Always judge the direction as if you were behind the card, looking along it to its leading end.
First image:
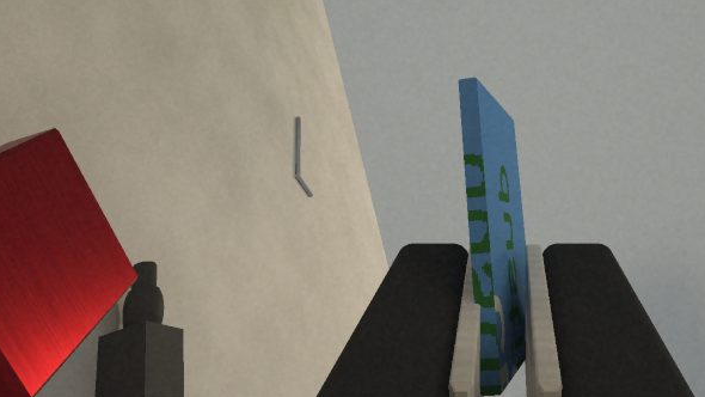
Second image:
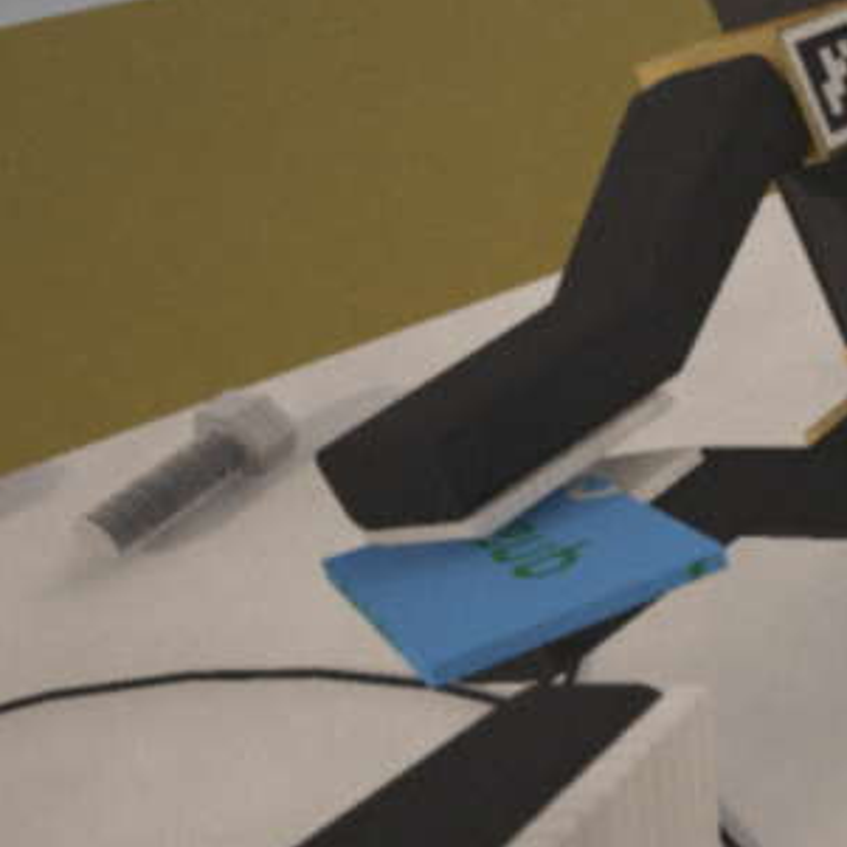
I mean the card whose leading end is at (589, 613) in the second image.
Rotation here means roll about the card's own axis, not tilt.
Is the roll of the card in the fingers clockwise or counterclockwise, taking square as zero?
Counterclockwise
